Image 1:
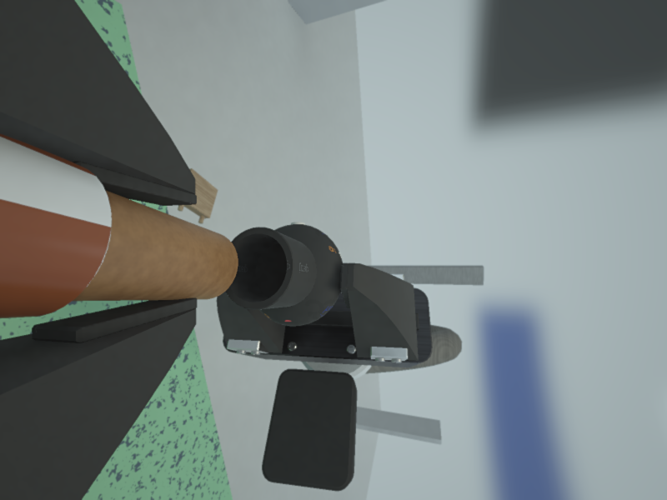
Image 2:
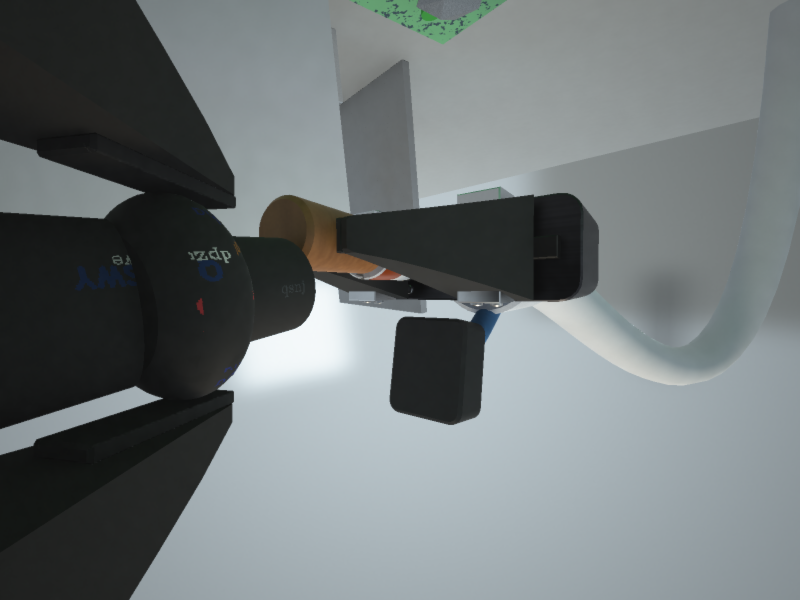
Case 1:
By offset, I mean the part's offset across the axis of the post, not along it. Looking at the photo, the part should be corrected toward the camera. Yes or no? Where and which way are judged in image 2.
No

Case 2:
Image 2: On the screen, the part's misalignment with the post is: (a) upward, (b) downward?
(b) downward

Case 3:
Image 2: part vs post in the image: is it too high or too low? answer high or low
low

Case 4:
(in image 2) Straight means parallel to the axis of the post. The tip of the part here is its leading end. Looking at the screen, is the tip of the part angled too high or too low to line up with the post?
Too high

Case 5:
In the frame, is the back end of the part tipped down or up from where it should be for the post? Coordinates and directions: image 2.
down

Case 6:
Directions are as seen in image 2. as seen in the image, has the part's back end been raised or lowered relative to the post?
it's been lowered.
